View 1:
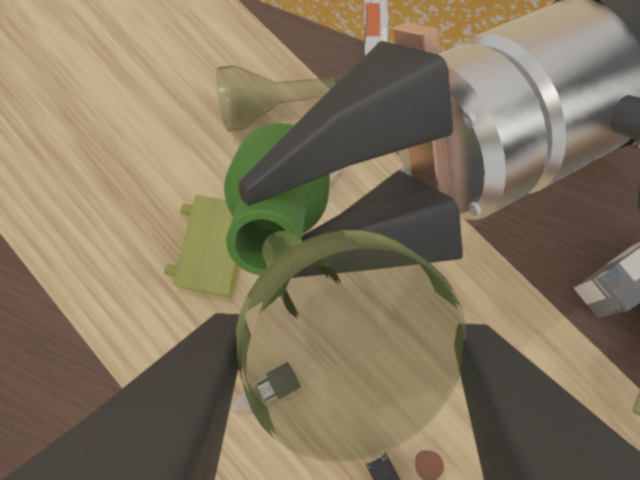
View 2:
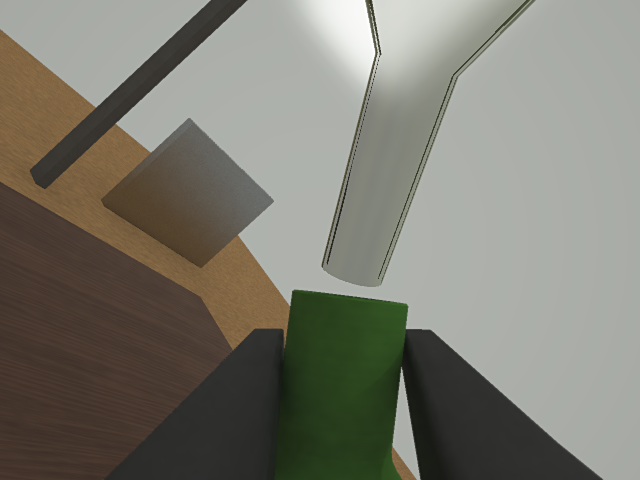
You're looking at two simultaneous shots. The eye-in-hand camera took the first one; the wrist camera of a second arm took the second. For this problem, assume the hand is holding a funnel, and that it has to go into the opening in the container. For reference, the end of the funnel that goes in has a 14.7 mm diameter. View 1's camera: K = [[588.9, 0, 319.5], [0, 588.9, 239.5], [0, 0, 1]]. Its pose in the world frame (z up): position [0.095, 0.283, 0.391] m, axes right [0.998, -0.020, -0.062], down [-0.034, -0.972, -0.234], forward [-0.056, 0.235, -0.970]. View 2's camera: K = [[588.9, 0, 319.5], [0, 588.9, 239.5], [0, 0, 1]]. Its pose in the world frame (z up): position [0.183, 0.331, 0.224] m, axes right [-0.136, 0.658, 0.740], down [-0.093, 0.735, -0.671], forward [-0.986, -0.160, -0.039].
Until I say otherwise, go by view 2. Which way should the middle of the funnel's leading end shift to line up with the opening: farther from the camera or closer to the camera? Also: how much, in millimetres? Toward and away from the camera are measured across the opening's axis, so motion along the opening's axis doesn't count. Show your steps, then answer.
View 2: tip at [351, 273], opening at [350, 296]
View 1: tip at [281, 249], opening at [263, 244]
Let g be the gap along the axis, d the offset away from view 2's camera, and s the offset to the right in view 2
s ≈ -0.3 mm
In view 2 it looks 4.2 mm out along the axis: 1.0 g + 0.01 d = 4.2
In view 1 it looks 5.8 mm across the axis (right is positive): -0.92 d - 0.39 s = 5.8
Solving: g = 4.3 mm, d = -6.2 mm
So: farther, 6.2 mm
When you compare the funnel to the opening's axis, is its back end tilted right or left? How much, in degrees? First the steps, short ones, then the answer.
Tip at [351, 273]
30 mm back along its center line: [400, 115]
If it were straight, that would be at [370, 117]
The difference has a component of 28.4 px right
At about 5.51 px/mm, that's 28.4 / 5.51 = 5.2 mm
Its back end leans asin(5.2 / 30) = 10° that way, so its tip points left
So: right, 10°
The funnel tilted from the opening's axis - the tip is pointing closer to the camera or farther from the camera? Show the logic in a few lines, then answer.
If it were straight, the funnel would be seen about 91° from end-on
It's seen about 73° from end-on
Its back end leans 91 - 73 = 18° closer to the camera, so its tip points farther from the camera
So: farther
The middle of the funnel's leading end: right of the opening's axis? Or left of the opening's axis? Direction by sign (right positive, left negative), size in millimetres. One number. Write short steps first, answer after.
Tip at [351, 273], opening at [350, 296]
Gap along the axis ≈ 4.3 mm
Pushed straight in, it lands at [348, 296]
Its miss has a component of 1.3 px left
Scale that way ≈ 5.25 px/mm
Offset = 1.3 / 5.25 = 0.2 mm
So: -0.2
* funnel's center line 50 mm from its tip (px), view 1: [324, 309]
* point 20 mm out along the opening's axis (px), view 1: [254, 278]
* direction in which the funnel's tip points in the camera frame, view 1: [-0.25, -0.25, 0.94]
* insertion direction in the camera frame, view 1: [0.03, -0.46, 0.89]
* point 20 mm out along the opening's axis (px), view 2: [362, 196]
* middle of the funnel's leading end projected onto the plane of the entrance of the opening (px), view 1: [283, 243]
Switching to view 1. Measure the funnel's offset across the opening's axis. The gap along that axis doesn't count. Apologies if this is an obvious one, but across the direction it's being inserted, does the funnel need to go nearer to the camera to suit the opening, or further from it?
further
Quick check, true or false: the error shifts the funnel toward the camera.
True
